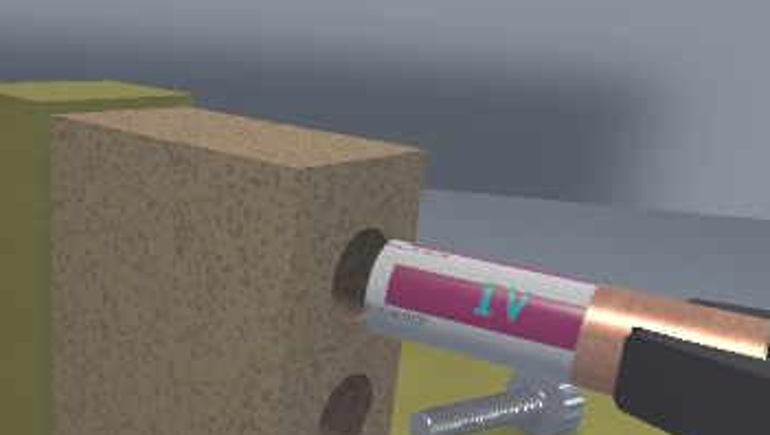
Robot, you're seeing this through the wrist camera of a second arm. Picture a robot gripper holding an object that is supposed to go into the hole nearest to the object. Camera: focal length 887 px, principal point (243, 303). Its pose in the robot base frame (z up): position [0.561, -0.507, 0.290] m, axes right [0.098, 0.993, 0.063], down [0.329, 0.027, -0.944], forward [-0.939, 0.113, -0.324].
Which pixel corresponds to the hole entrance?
(361, 275)
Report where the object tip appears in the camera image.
(383, 285)
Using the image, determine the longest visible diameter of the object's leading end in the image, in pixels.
94 px
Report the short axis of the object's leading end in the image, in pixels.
33 px
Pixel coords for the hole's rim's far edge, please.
(385, 282)
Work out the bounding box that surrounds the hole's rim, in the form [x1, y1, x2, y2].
[332, 228, 389, 321]
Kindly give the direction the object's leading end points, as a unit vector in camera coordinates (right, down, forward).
[-0.84, -0.23, 0.49]
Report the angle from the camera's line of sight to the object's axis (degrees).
69 degrees
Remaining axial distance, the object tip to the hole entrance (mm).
5.9 mm
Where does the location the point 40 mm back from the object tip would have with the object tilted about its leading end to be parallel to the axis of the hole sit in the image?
(584, 345)
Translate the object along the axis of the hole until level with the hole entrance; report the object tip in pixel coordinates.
(358, 278)
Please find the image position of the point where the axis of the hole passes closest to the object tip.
(386, 282)
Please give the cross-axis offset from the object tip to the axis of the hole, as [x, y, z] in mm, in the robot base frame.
[-0.7, 0.7, 0.4]
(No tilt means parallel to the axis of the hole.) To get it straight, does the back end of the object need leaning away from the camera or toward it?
Toward the camera
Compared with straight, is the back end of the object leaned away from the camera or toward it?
Away from the camera
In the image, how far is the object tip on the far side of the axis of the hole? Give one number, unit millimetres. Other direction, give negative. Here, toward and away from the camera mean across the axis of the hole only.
-0.8
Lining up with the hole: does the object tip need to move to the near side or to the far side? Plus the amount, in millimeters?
Far side, 0.8 mm
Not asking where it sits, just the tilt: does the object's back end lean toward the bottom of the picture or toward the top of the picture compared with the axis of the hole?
Up
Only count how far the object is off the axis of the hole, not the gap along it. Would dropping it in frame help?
No
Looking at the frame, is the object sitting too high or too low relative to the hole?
Too low
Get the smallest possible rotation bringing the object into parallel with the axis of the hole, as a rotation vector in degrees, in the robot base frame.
[0, 0, -10]
